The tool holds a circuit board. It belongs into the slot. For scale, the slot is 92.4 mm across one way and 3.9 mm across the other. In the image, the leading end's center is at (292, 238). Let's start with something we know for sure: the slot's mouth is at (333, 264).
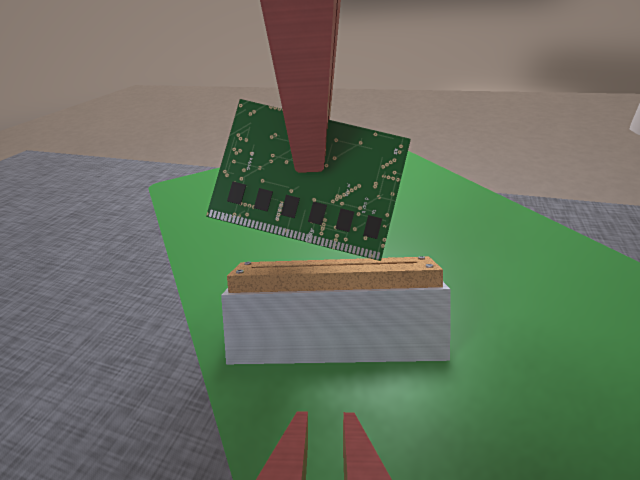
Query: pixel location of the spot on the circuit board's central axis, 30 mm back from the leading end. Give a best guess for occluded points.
(307, 181)
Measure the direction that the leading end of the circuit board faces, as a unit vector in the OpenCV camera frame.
[-0.25, 0.96, -0.08]
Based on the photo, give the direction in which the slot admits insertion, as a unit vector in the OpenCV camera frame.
[0.04, 0.98, 0.18]
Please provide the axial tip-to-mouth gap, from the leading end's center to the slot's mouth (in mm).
19.1 mm
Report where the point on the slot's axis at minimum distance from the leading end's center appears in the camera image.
(331, 230)
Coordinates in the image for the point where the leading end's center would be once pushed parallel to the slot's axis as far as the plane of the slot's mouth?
(294, 275)
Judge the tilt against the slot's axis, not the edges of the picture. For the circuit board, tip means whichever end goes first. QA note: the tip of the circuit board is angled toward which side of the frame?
Left
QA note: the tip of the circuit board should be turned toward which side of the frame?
Right
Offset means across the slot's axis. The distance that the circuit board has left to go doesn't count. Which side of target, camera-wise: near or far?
Near.
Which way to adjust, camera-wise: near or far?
Far.
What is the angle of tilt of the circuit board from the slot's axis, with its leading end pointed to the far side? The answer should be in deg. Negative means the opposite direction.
-15
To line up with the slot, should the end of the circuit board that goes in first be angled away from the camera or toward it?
away
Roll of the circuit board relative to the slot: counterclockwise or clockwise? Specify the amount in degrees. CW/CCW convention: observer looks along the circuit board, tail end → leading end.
clockwise, 1°
